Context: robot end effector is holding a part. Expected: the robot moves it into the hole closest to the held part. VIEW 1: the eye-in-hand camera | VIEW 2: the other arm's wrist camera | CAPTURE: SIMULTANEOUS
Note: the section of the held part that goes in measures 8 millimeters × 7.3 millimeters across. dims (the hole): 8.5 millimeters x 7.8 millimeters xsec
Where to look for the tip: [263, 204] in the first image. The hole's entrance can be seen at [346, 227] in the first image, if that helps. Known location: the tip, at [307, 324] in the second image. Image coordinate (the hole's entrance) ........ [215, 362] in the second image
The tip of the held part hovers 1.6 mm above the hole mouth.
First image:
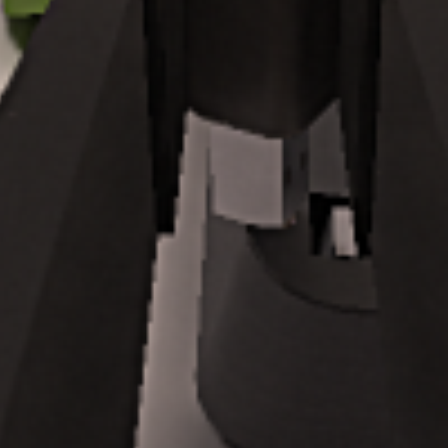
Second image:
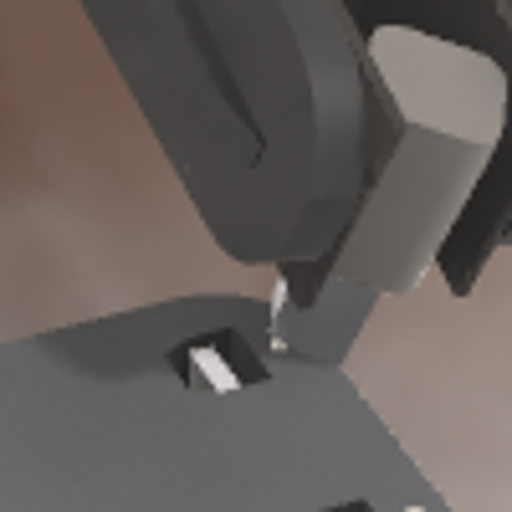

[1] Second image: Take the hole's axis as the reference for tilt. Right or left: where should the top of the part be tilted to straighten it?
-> left
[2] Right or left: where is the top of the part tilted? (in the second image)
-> right
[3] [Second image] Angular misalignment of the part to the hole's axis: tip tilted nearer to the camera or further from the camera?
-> further
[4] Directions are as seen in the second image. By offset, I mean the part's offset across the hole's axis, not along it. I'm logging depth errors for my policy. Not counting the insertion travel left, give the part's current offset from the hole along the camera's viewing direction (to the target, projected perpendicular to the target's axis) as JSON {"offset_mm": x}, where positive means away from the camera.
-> {"offset_mm": 4.1}
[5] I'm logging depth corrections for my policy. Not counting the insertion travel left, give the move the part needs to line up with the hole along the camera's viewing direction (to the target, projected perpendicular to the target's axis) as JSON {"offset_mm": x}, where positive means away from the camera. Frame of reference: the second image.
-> {"offset_mm": -4.1}
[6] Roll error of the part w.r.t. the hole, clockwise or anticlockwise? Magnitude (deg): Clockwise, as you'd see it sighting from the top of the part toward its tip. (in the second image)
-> clockwise, 30.7°
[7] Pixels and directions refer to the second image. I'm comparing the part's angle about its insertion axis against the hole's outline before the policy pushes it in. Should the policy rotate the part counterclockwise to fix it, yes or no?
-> Yes.
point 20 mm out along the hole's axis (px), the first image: [400, 95]
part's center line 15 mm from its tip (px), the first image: [262, 77]
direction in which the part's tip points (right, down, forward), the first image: [0.02, 0.93, 0.38]
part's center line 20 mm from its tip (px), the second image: [386, 177]
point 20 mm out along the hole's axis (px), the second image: [221, 182]
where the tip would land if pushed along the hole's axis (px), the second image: [306, 339]
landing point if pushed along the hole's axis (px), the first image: [260, 214]
